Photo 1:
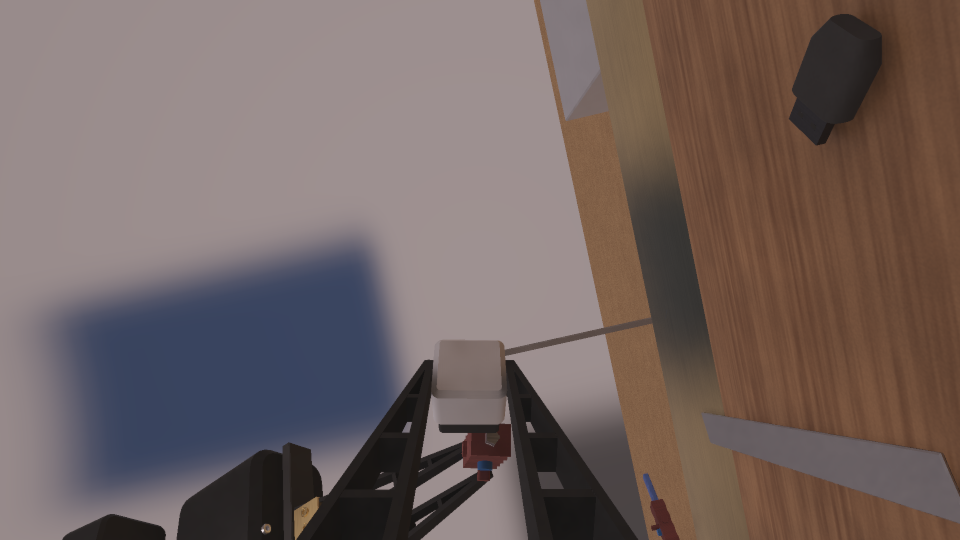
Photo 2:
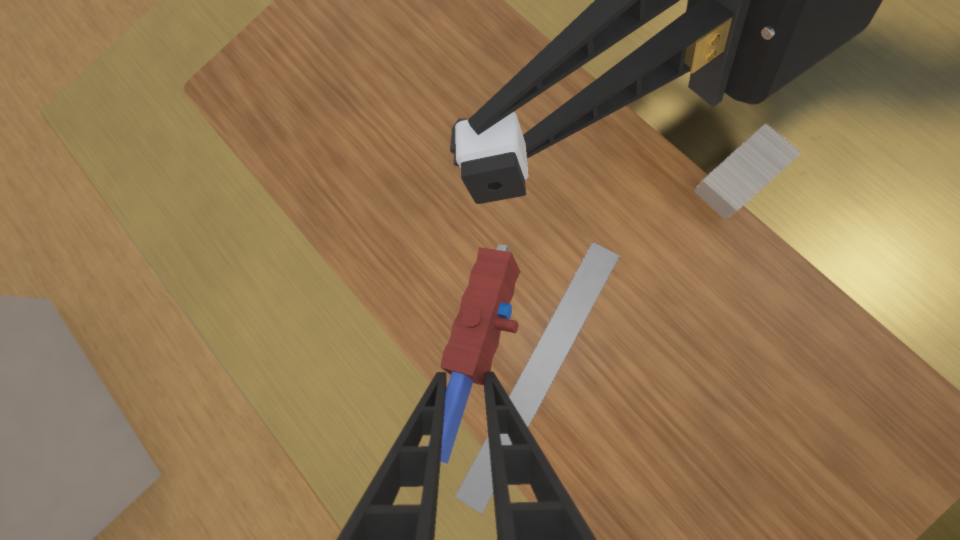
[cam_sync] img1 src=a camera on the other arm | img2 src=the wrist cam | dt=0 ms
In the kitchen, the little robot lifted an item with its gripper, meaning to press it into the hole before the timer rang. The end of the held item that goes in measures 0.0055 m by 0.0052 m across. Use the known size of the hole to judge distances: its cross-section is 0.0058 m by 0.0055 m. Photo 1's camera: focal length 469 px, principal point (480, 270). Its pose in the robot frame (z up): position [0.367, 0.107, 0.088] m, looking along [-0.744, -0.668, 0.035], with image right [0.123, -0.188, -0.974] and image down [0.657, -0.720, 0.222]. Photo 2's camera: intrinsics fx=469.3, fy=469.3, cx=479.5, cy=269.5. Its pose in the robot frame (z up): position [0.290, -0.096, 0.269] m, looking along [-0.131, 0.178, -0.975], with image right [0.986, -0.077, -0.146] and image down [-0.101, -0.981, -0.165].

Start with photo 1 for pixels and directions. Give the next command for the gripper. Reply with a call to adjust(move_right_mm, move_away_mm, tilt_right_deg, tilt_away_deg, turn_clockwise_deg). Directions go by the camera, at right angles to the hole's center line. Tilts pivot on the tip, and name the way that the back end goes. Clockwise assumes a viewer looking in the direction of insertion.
adjust(-9.1, -0.4, 6, -19, 1)
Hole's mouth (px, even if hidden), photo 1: (469, 406)
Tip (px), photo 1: (492, 436)
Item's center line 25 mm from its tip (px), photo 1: (485, 447)
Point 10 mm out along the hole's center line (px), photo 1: (469, 422)
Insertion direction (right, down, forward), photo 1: [0.02, -0.75, -0.66]
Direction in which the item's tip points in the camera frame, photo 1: [0.11, -0.49, -0.86]
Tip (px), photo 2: (504, 247)
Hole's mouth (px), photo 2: (494, 186)
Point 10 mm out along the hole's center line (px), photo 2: (496, 210)
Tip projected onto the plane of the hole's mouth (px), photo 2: (500, 198)
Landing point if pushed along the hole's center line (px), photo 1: (495, 406)
